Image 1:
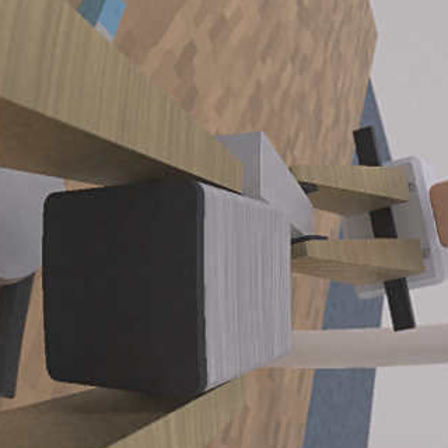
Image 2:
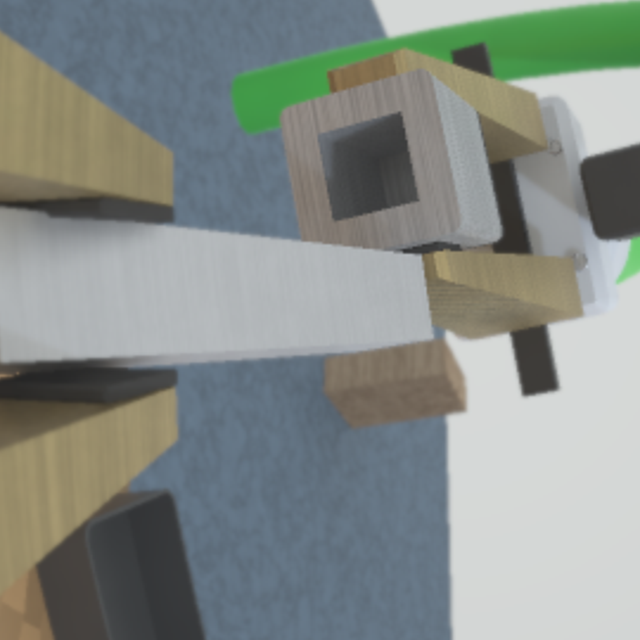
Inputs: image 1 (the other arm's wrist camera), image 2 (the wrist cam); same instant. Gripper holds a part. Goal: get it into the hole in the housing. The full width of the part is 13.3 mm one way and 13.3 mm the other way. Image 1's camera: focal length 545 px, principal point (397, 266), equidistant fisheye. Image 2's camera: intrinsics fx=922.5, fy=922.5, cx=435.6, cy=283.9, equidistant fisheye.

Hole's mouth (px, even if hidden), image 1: (223, 282)
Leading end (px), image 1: (229, 165)
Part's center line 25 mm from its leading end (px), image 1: (257, 191)
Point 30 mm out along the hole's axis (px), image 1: (279, 279)
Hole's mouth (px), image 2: (366, 166)
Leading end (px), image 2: (391, 304)
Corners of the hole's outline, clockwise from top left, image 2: (316, 134), (401, 111), (419, 201), (333, 222)
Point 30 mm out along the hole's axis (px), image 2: (291, 139)
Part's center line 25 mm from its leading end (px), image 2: (303, 302)
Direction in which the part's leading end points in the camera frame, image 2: [0.44, 0.03, 0.90]
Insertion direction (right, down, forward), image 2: [0.26, 0.00, 0.96]
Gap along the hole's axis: 1.6 mm
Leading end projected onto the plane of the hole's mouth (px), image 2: (394, 303)
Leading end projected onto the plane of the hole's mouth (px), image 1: (225, 163)
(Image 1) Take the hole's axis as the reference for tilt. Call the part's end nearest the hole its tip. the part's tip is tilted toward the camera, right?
yes
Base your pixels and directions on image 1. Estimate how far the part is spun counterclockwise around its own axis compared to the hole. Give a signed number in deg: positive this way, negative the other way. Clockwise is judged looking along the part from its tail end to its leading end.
-2
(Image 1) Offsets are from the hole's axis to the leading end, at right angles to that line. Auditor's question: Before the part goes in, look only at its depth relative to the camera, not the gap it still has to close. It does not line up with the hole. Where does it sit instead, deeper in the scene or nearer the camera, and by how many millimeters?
Deeper in the scene, 4.3 mm
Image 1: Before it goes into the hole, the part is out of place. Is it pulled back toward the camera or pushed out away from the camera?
Pushed out
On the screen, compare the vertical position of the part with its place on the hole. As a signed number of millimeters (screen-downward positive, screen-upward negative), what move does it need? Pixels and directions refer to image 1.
+22.5 mm
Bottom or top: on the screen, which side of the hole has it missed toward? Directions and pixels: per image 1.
top
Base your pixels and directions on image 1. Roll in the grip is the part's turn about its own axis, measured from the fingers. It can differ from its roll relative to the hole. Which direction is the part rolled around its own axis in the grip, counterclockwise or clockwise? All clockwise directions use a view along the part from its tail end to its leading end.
Counterclockwise
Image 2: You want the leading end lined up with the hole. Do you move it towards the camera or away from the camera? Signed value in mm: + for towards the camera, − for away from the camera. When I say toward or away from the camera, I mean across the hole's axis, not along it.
-8.6
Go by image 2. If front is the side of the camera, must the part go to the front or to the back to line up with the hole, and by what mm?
To the back, 8.6 mm.
